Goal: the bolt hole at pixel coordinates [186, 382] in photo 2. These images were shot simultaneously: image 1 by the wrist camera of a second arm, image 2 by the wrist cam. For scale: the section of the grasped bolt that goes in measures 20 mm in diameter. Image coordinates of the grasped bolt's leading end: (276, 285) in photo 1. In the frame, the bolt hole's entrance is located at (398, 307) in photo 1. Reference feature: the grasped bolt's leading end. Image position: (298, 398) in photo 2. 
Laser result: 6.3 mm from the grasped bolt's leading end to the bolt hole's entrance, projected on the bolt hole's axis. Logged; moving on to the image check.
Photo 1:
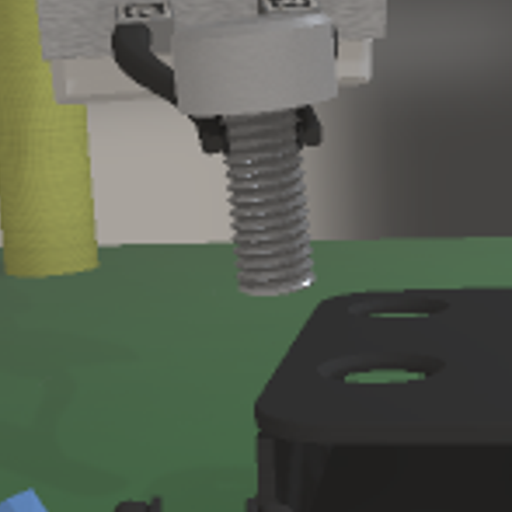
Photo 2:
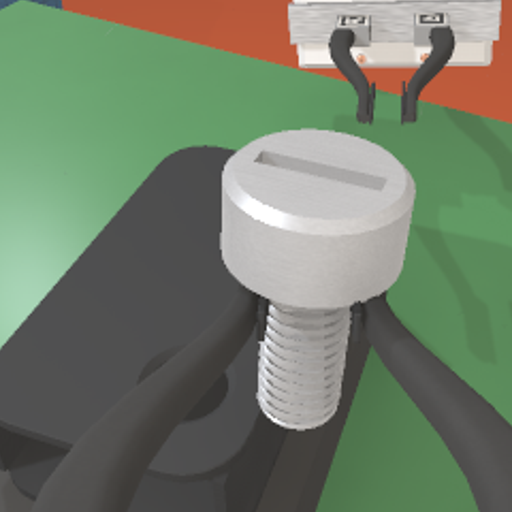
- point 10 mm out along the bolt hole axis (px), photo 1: (397, 266)
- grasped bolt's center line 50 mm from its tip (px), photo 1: (255, 81)
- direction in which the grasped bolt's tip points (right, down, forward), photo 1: [0.11, 0.94, 0.32]
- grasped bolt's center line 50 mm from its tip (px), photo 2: (314, 228)
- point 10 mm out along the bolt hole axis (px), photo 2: (183, 355)
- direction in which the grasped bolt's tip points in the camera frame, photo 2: [-0.08, 0.85, 0.52]
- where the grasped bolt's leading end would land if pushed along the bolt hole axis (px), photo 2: (298, 415)
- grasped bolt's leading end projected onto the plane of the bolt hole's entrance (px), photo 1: (277, 310)
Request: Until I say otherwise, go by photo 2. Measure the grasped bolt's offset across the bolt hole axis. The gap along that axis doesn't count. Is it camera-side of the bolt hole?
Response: Yes.
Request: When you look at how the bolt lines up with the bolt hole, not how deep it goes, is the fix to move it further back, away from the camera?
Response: Yes
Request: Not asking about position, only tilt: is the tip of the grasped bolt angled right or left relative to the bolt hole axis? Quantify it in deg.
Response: left, 3.9 degrees
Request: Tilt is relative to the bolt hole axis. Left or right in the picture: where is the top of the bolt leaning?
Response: Right
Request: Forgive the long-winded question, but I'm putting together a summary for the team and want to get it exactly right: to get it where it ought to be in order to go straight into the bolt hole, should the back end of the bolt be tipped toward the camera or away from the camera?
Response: Toward
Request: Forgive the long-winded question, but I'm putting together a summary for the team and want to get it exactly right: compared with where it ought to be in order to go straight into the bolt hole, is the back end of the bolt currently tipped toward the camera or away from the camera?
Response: Away
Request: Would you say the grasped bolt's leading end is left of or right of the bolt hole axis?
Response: right
